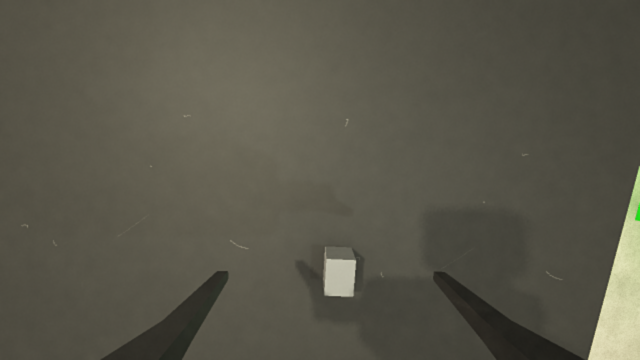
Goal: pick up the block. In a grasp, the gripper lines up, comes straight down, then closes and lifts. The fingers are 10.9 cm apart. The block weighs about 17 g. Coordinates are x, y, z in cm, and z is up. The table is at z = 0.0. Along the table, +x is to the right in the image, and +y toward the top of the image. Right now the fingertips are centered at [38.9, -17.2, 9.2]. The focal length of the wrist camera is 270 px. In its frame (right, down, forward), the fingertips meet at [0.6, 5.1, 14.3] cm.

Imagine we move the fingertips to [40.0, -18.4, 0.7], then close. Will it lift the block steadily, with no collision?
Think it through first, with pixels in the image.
Open fingertips: [273, 239] and [401, 240]
Their height above the table: 0.7 cm
Way in: clear.
Between the pads: nothing. They close 0.6 cm to the side of it.
Answer: No.

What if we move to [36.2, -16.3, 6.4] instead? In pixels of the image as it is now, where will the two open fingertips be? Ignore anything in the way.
[198, 240] and [372, 241]

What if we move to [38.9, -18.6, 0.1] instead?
[262, 239] and [387, 239]

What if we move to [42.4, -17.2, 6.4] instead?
[297, 252] and [467, 253]

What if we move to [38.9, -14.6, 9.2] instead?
[226, 227] and [436, 228]

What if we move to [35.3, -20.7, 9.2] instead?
[164, 336] and [365, 335]

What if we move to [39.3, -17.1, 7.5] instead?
[245, 258] and [427, 259]
